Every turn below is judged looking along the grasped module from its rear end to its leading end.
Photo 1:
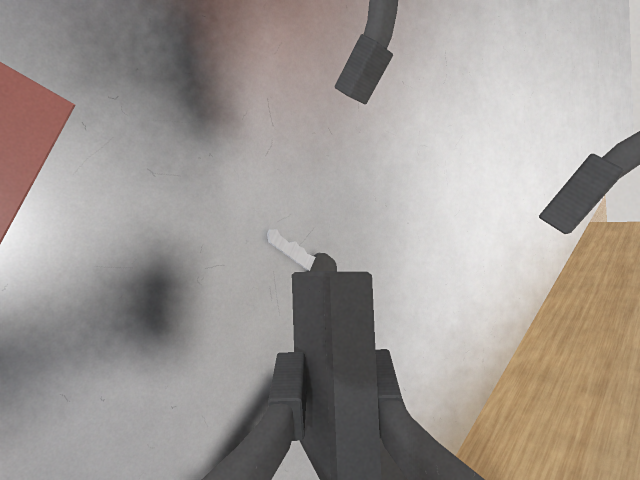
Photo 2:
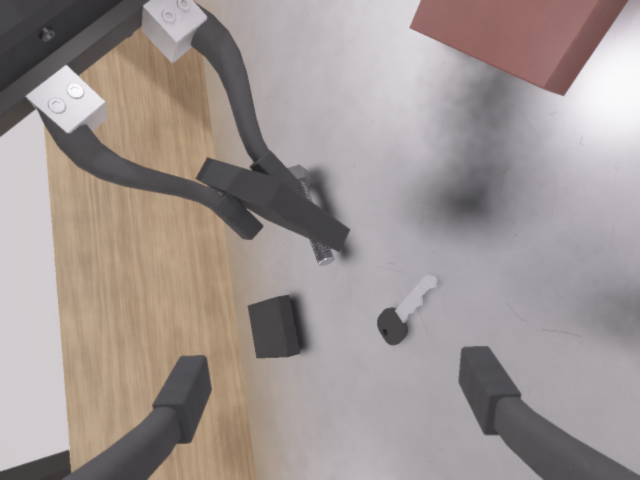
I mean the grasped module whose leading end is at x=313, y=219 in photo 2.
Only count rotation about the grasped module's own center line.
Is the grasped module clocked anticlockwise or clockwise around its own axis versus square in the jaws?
Clockwise
